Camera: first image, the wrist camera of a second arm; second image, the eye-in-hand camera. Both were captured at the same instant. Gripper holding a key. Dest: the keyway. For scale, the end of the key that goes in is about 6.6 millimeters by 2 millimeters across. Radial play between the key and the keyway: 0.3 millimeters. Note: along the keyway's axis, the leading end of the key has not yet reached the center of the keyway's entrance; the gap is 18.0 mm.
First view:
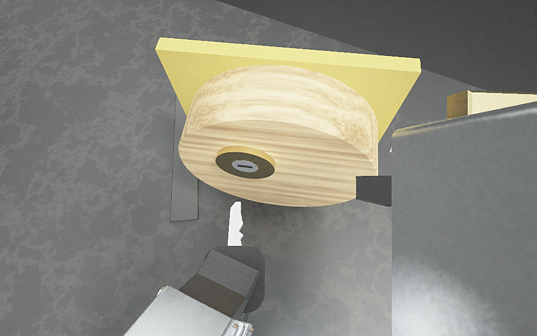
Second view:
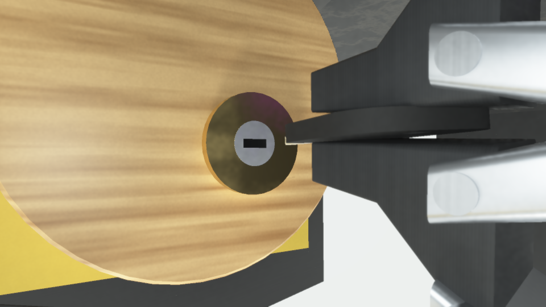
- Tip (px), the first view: [238, 202]
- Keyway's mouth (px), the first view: [245, 166]
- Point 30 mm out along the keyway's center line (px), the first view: [233, 227]
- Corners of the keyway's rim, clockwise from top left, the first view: [237, 164], [252, 166], [252, 168], [237, 166]
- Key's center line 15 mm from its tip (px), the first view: [236, 235]
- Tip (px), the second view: [289, 140]
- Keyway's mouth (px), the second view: [255, 143]
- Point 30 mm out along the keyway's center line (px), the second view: [320, 138]
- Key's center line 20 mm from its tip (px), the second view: [335, 134]
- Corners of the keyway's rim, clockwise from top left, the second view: [243, 138], [266, 139], [266, 148], [243, 147]
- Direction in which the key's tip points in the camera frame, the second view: [-0.39, 0.03, 0.92]
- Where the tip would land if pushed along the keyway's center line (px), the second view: [254, 143]
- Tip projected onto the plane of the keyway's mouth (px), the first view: [245, 166]
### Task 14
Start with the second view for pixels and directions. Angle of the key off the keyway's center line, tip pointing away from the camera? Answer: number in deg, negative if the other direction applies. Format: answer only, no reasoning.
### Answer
6.6
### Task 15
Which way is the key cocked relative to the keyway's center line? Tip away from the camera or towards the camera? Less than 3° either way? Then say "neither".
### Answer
Away
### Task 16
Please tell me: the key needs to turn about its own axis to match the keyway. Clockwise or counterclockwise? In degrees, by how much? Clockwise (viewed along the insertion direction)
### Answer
Clockwise, 2.5°
